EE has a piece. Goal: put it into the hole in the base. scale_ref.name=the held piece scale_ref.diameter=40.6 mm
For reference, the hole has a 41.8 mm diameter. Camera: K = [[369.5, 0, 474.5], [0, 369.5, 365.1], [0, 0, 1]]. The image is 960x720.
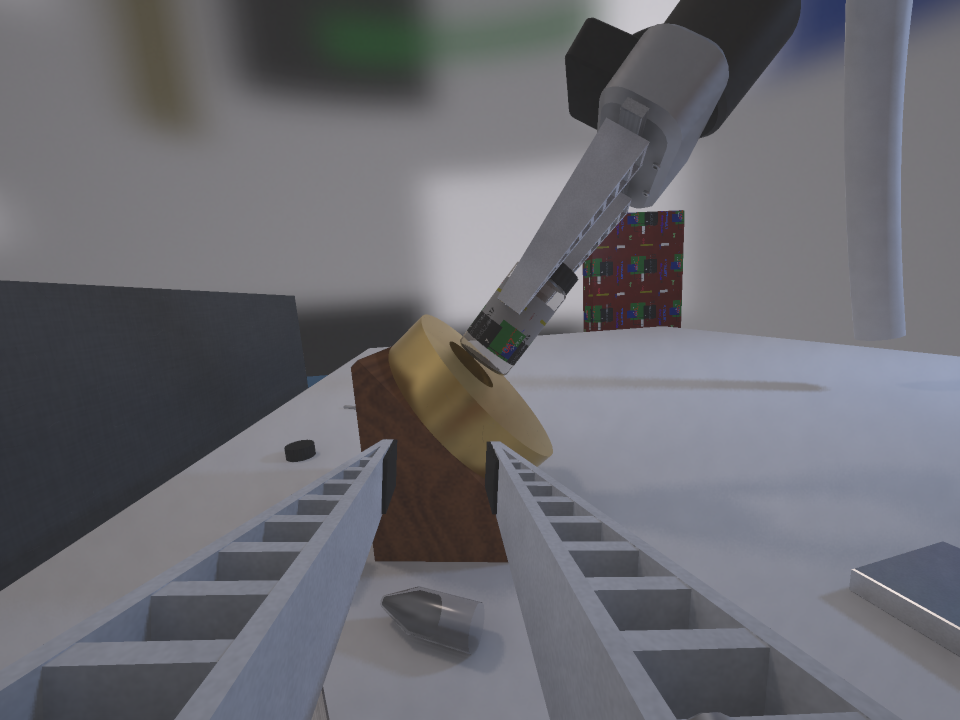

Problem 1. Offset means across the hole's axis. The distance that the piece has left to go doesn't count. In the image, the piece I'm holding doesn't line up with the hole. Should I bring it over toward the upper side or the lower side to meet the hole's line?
upper
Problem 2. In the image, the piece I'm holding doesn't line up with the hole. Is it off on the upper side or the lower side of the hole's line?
lower
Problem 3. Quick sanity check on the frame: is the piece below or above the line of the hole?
Below
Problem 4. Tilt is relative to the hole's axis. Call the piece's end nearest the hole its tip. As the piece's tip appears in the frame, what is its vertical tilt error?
Tip tilted down
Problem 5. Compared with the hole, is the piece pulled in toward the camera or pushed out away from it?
Pushed out
